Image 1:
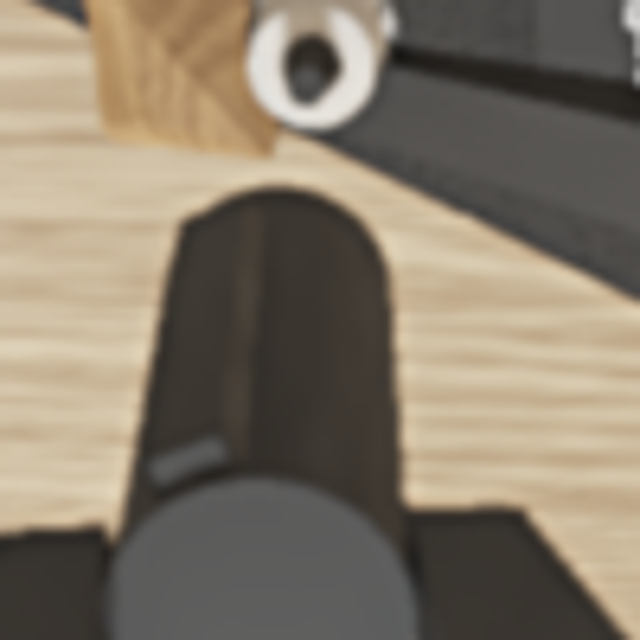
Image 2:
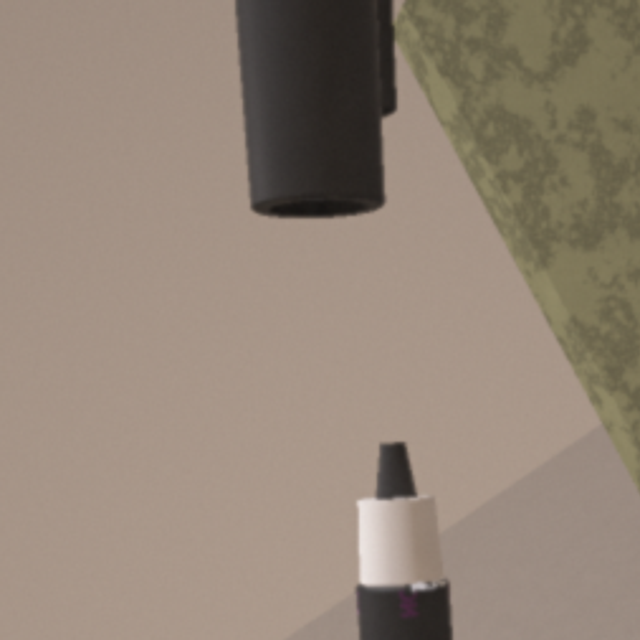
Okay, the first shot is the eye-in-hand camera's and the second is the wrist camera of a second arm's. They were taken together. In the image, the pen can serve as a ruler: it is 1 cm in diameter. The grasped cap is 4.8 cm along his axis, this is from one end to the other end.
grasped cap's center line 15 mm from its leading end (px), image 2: (309,53)
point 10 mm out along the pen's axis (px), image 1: (296,127)
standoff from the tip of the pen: 2.5 cm
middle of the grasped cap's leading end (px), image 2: (318,208)
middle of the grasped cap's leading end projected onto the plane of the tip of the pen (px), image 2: (337,446)
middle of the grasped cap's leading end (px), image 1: (277,293)
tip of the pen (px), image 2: (392,442)
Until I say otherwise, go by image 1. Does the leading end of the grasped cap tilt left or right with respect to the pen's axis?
left
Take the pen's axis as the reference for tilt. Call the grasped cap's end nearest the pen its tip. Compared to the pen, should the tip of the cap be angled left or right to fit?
Right.
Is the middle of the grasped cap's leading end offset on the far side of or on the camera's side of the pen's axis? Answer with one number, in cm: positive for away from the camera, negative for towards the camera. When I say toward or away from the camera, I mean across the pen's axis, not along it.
0.6
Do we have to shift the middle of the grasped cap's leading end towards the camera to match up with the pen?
yes
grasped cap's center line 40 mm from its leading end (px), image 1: (262,552)
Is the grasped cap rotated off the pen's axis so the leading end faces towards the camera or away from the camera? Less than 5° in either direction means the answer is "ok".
ok
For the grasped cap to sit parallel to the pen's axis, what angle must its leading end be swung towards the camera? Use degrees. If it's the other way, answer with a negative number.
1
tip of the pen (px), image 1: (305,88)
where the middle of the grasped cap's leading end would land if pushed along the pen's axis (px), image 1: (304,176)
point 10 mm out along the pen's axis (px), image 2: (386,352)
